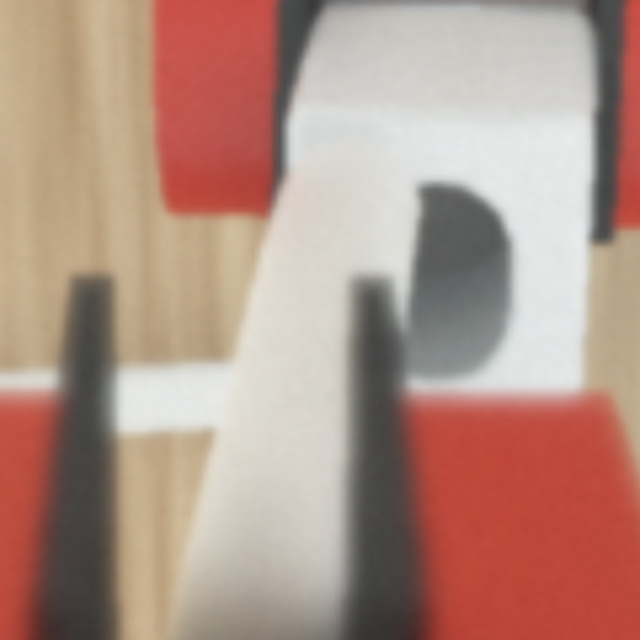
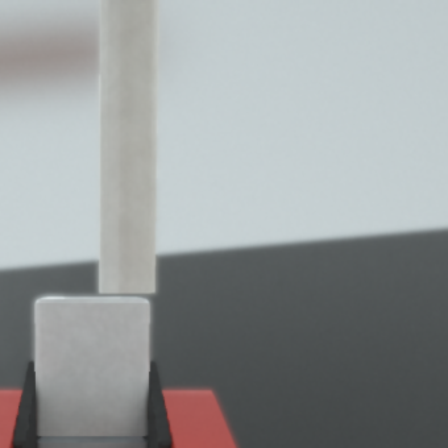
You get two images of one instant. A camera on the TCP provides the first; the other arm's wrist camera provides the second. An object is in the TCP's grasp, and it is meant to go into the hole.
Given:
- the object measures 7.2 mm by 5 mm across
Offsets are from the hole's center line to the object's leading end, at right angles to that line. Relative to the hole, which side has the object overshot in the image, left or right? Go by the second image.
Right

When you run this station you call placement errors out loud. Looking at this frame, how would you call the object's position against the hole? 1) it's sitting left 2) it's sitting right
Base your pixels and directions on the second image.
2

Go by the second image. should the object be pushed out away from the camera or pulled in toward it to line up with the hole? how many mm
pushed out away from the camera, 1.9 mm

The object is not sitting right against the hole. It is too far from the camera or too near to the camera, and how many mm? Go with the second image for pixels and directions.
Too near to the camera, by 1.9 mm.

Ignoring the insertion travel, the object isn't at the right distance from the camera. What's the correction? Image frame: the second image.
Move it farther from the camera.
